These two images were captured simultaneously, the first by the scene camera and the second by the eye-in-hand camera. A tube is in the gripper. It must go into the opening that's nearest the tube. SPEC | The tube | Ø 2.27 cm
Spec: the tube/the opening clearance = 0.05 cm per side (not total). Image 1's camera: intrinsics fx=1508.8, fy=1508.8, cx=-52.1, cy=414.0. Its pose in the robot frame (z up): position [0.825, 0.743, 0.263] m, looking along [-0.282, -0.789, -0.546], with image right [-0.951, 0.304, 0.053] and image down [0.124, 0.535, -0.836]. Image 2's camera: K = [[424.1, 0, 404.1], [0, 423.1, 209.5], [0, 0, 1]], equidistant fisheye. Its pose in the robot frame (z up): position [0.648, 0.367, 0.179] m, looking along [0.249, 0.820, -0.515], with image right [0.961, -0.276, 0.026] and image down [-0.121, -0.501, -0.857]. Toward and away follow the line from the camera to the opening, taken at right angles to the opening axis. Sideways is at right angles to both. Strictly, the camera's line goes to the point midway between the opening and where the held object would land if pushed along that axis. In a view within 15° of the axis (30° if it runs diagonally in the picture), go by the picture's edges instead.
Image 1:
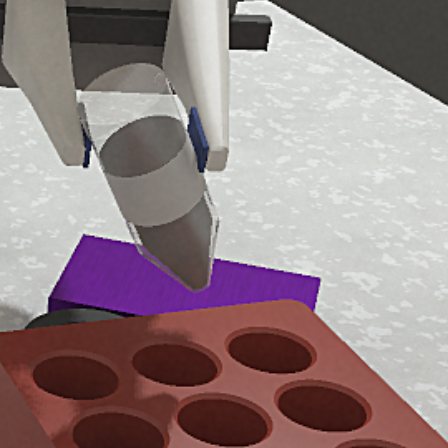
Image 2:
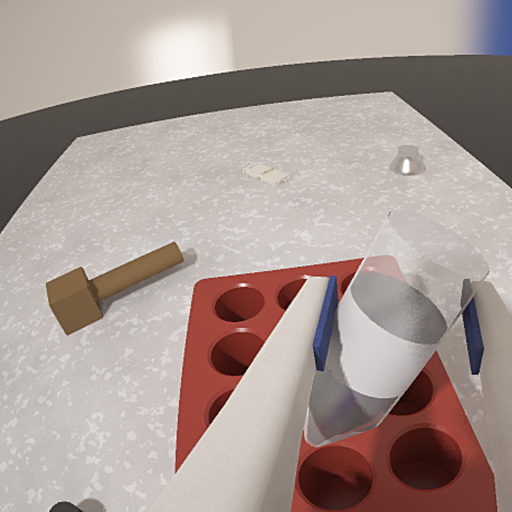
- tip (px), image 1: (199, 285)
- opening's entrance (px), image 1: (175, 361)
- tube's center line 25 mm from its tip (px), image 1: (171, 217)
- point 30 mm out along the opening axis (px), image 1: (190, 265)
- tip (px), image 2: (314, 438)
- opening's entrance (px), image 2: (334, 475)
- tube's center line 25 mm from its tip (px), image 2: (351, 382)
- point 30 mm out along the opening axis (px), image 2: (323, 431)
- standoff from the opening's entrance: 24.5 mm
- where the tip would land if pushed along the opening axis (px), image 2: (325, 473)
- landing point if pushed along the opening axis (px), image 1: (186, 362)
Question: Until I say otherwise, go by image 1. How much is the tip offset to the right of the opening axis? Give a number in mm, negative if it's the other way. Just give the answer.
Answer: 3.2
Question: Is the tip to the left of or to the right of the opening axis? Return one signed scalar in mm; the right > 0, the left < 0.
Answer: 3.2
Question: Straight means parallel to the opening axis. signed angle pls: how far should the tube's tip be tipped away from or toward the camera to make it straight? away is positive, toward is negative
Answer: -18°
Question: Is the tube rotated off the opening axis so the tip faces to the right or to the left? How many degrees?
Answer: 23° right
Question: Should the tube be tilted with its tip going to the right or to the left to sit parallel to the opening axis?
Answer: left
